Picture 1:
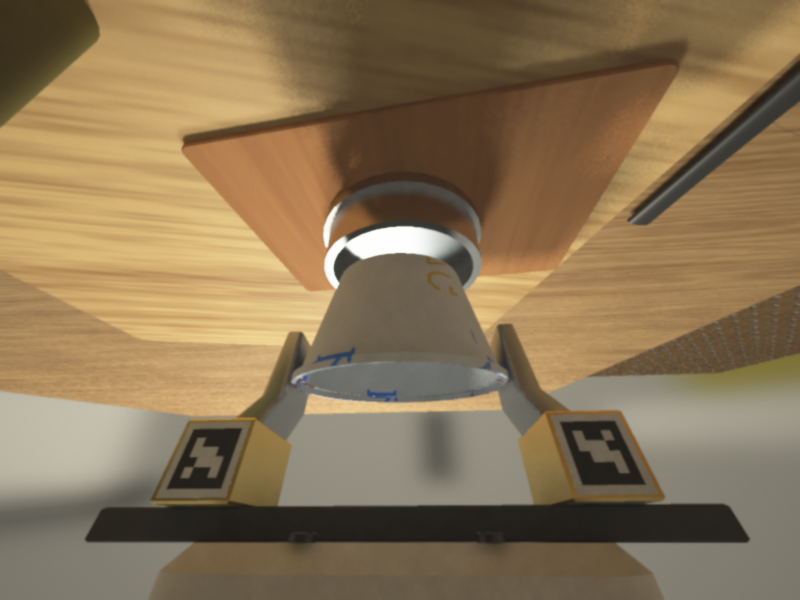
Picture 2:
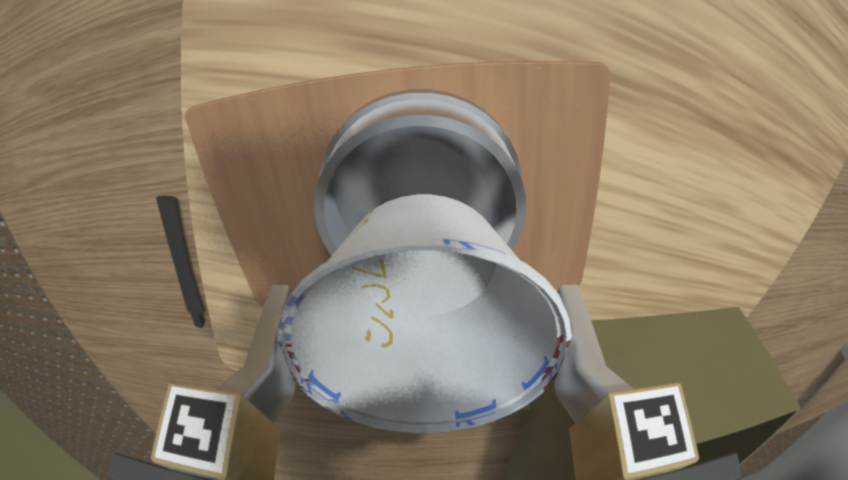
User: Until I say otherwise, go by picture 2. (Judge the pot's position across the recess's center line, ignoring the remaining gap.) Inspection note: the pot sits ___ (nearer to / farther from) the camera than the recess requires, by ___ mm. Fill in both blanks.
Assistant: Farther from, 8 mm
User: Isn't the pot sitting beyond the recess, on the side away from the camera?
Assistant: Yes
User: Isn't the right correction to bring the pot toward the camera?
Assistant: Yes
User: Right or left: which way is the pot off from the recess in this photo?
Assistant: It's off to the right.
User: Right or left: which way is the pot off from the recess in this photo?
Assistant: It's off to the right.
